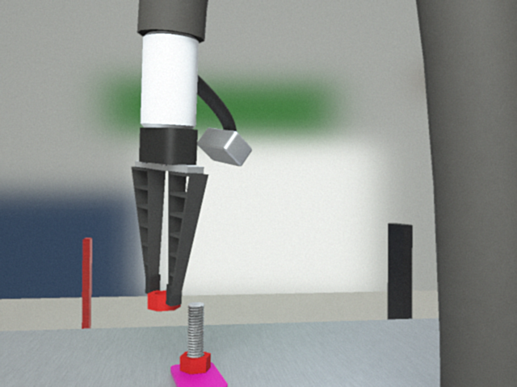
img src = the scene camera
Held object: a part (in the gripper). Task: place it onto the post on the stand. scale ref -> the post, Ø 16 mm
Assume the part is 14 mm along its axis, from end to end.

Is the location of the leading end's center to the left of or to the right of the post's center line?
left
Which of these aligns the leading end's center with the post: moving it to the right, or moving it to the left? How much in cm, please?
right, 2.88 cm
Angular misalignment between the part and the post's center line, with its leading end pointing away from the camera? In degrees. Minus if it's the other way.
0
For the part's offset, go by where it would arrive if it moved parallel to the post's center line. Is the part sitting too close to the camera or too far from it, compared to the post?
Too close
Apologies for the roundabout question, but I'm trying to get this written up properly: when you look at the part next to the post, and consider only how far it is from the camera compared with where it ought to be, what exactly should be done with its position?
Move it farther from the camera
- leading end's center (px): [164, 308]
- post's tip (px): [196, 303]
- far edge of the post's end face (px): [195, 302]
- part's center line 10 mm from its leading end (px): [164, 296]
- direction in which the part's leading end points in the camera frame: [0.00, 1.00, -0.02]
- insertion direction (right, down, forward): [-0.01, 1.00, -0.01]
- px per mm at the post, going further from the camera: 0.2
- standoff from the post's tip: 0.12 cm
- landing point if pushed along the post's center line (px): [164, 309]
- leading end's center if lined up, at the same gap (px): [196, 302]
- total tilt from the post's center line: 0°
